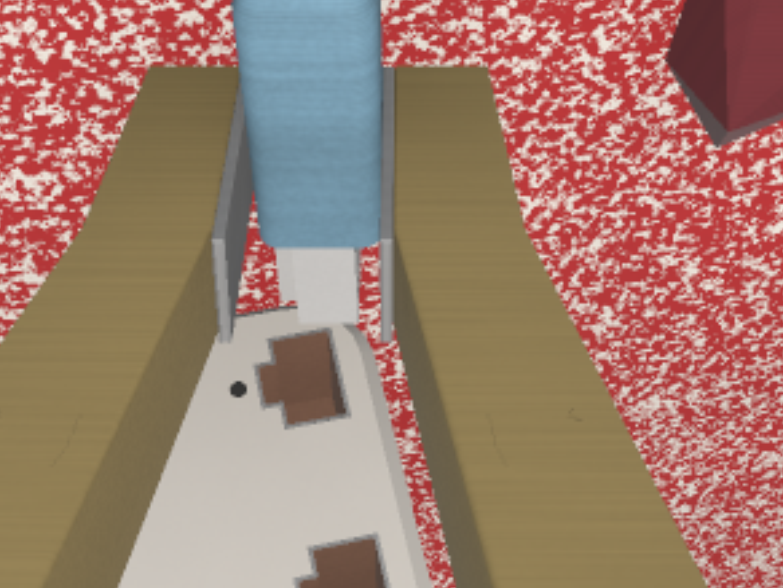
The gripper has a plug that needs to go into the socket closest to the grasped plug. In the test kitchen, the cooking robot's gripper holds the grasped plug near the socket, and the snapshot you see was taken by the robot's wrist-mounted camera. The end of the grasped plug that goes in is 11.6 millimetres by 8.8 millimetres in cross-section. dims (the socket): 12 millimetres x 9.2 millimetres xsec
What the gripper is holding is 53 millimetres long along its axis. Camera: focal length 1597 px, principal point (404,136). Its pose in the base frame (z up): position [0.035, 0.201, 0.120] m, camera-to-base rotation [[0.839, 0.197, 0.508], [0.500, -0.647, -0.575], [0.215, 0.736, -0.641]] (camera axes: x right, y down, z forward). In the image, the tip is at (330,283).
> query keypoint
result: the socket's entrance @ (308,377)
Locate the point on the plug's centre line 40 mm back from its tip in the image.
(310,20)

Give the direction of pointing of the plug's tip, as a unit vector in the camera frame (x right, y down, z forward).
[0.01, 0.69, 0.72]

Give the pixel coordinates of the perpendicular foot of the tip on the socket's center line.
(301,295)

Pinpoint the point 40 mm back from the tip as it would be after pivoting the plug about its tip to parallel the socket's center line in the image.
(314,34)

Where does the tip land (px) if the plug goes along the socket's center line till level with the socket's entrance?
(336,365)

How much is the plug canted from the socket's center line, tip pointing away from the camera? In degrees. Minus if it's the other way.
-3

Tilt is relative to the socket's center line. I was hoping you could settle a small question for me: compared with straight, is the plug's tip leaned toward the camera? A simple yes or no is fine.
Yes

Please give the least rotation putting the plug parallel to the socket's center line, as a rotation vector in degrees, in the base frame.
[2, 1, 0]

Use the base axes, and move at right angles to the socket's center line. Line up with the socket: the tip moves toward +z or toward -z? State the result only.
+z

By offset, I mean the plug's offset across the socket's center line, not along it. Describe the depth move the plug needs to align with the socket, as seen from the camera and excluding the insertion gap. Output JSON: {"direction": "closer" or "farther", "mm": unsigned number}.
{"direction": "closer", "mm": 1.3}

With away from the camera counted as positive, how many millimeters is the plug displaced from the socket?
1.3 mm

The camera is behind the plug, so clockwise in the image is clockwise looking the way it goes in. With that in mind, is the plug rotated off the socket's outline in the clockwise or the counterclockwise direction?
It's rotated off in the clockwise direction.

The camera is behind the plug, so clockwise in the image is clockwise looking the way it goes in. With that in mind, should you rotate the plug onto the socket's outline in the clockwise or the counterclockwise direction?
Rotate it in the counterclockwise direction.

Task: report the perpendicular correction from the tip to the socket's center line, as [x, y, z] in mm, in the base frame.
[-3.0, -1.8, 0.9]

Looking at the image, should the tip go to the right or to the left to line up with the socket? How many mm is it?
left, 3.4 mm

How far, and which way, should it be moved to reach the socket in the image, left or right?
3.4 mm left

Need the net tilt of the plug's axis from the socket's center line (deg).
3°
